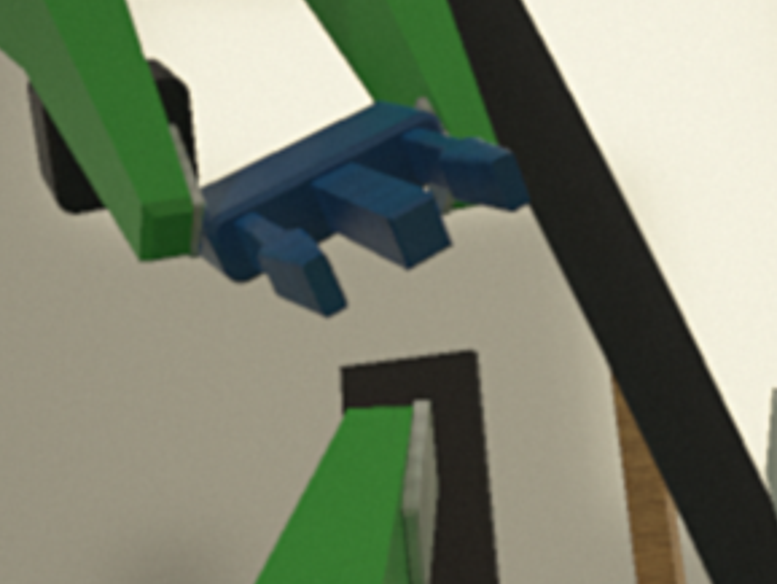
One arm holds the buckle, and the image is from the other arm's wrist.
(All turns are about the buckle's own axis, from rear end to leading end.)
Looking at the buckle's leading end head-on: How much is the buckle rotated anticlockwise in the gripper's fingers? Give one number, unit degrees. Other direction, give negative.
+19
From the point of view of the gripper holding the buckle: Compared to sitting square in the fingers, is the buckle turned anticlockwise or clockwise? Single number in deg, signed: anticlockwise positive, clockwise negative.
-19
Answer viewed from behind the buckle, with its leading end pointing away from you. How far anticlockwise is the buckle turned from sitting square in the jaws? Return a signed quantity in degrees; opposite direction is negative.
-19
